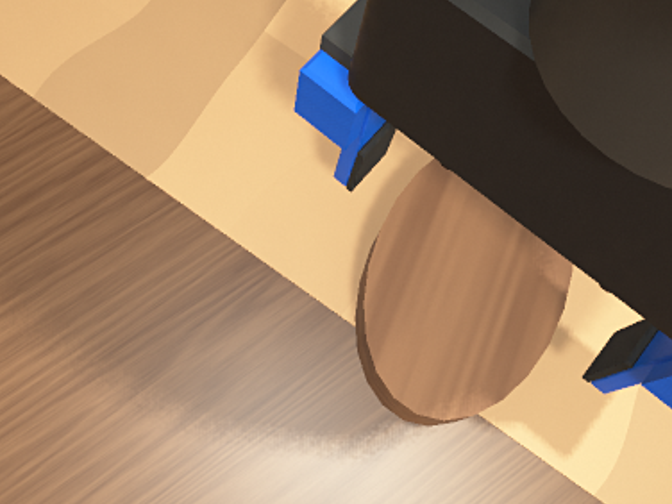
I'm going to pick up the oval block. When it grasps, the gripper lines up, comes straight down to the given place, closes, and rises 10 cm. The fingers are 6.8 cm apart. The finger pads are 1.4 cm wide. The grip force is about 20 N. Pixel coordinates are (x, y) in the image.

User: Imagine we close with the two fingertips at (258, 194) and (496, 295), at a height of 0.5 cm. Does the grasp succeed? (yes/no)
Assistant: no
